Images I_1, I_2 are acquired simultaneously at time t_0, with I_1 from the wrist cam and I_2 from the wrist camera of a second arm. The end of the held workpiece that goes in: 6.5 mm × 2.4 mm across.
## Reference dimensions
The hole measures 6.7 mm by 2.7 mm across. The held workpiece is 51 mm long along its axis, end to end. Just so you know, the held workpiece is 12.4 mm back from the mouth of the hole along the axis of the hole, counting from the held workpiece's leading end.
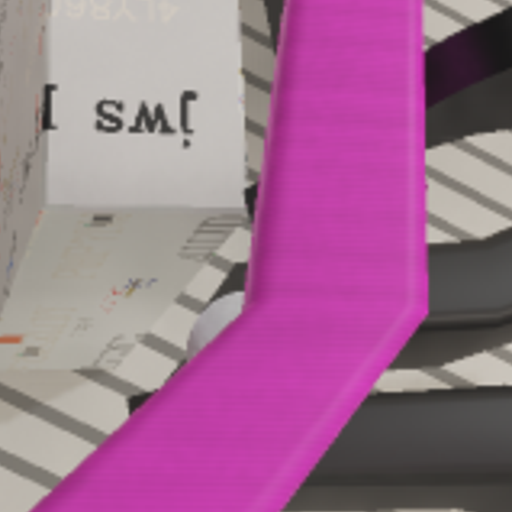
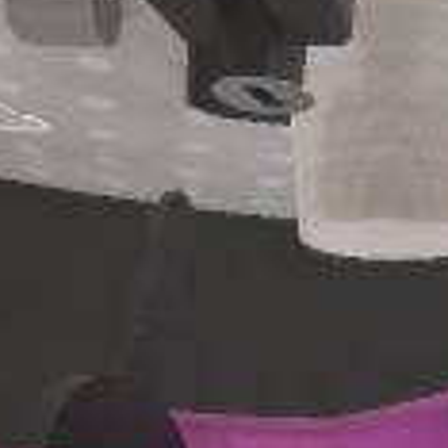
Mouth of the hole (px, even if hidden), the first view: [251, 356]
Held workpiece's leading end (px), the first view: [255, 208]
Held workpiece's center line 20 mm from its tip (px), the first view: [404, 138]
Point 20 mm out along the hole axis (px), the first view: [311, 295]
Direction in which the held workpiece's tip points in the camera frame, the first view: [-0.64, 0.38, 0.67]
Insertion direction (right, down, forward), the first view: [-0.32, 0.47, 0.82]
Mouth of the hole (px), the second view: [263, 96]
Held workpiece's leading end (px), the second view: [177, 195]
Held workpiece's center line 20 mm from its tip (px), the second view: [143, 343]
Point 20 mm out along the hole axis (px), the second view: [246, 261]
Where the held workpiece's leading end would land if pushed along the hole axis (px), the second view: [191, 99]
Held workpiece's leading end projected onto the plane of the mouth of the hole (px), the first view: [224, 252]

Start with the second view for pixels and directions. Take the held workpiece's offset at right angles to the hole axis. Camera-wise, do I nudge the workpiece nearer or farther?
nearer

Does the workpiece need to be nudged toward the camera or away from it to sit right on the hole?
Toward it

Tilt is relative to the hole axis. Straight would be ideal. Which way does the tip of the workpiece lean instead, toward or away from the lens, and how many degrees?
Away from the lens, 21°

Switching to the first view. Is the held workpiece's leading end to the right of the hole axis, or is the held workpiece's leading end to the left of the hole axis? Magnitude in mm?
3.2 mm left
